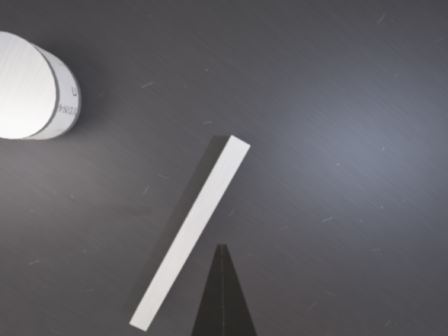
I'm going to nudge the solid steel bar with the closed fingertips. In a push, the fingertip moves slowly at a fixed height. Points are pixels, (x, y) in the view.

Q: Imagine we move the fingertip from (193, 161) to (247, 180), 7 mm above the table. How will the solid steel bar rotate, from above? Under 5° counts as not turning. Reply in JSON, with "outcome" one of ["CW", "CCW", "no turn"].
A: {"outcome": "CW"}
